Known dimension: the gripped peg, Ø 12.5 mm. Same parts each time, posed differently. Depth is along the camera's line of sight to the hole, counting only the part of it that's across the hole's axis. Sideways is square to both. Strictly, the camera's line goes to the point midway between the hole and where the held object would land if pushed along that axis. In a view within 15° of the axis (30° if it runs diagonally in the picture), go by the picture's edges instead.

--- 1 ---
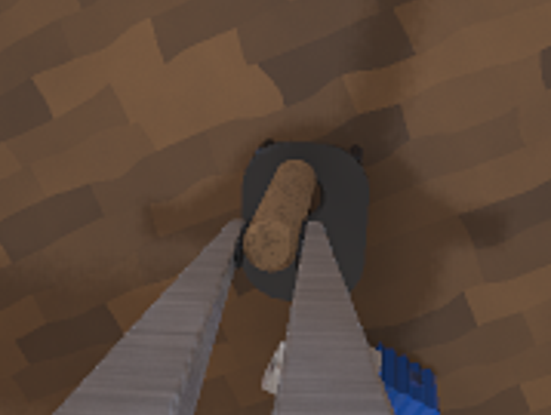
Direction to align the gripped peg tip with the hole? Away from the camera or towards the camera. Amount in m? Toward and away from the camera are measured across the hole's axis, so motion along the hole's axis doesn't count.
0.006 m away

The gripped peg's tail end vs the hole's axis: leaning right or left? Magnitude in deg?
1° right
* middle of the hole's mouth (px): (296, 196)
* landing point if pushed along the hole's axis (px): (296, 177)

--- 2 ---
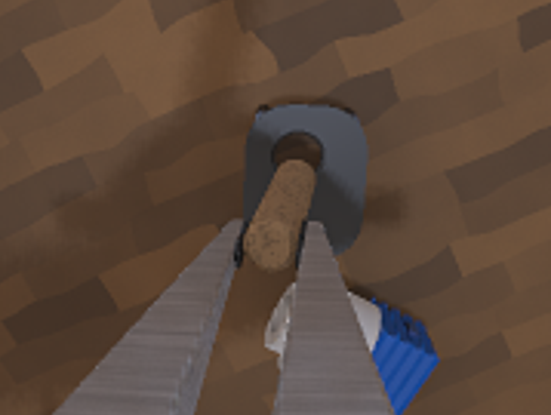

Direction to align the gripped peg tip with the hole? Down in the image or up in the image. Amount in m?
0.004 m up

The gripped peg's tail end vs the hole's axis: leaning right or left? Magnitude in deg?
7° left
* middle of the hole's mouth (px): (298, 157)
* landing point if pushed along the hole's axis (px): (294, 168)
